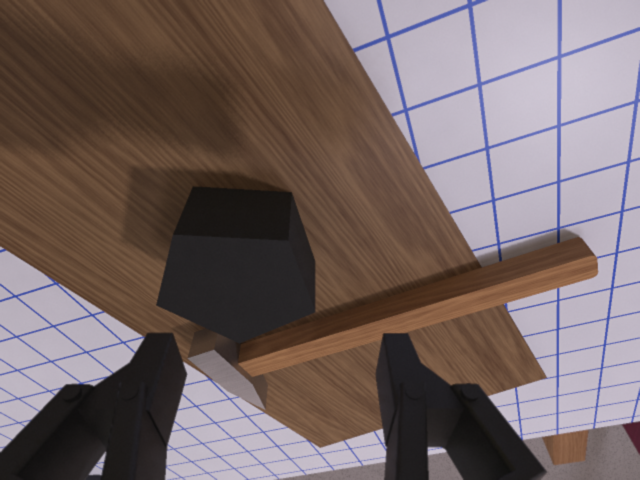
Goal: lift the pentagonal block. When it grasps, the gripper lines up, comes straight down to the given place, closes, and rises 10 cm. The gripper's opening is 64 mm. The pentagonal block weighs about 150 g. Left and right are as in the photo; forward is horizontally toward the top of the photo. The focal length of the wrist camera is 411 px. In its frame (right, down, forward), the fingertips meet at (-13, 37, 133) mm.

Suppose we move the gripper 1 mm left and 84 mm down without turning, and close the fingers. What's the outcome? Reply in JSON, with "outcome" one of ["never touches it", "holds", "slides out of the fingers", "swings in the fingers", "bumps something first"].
{"outcome": "bumps something first"}

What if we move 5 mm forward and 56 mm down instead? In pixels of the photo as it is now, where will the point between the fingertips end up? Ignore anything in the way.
(287, 233)

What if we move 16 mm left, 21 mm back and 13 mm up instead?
(234, 426)
